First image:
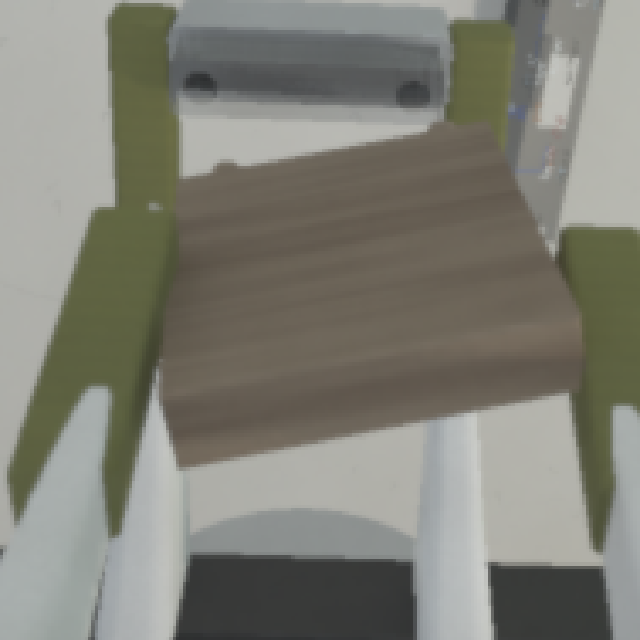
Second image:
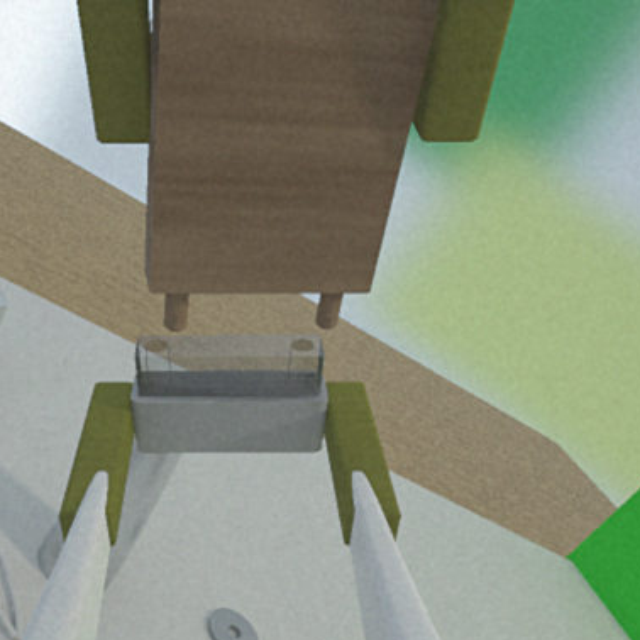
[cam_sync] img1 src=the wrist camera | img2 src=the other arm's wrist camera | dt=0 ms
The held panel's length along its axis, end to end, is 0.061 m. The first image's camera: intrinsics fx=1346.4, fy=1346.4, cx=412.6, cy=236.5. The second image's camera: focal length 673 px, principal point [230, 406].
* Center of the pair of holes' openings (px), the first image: [306, 93]
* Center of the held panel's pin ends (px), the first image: [334, 153]
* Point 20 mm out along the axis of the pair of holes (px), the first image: [298, 150]
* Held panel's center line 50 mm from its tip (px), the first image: [367, 336]
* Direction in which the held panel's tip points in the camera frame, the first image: [-0.12, -0.43, 0.90]
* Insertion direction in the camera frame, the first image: [-0.02, -0.46, 0.89]
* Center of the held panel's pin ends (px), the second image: [252, 326]
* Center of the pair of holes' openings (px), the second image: [229, 345]
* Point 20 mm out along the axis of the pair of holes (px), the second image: [229, 253]
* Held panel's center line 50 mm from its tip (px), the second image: [293, 25]
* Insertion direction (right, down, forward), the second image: [0.00, 0.79, 0.61]
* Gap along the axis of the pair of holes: 7.6 mm
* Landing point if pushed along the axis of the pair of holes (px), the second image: [251, 360]
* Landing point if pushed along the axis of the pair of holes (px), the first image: [336, 131]
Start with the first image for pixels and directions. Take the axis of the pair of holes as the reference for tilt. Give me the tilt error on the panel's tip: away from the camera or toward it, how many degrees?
Away from the camera, 2°
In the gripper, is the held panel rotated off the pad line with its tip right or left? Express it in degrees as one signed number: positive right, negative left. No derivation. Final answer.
-6
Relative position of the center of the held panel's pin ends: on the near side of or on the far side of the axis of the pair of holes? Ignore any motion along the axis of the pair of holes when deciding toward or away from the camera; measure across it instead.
Far side
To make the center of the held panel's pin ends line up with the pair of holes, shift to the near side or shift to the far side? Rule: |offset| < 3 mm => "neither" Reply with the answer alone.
Near side
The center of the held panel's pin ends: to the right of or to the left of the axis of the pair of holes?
Right
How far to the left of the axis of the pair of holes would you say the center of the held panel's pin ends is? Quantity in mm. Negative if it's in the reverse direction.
-4.7
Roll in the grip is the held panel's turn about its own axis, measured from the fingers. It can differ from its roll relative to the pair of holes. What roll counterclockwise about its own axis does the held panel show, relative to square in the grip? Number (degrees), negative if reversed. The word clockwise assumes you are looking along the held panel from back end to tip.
12
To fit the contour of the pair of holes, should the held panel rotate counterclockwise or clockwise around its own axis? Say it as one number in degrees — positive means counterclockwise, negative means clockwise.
-12
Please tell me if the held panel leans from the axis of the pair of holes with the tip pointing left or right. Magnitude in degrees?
Left, 6°
